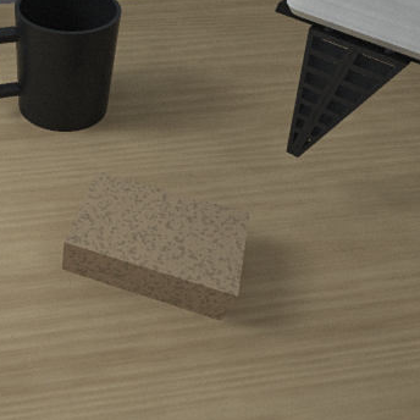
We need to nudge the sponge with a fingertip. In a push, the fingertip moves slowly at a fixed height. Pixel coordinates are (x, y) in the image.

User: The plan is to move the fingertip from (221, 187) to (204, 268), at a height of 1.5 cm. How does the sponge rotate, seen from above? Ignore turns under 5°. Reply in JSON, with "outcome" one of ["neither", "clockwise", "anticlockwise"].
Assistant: {"outcome": "clockwise"}

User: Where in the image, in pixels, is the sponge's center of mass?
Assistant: (154, 241)

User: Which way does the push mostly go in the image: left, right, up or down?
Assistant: down
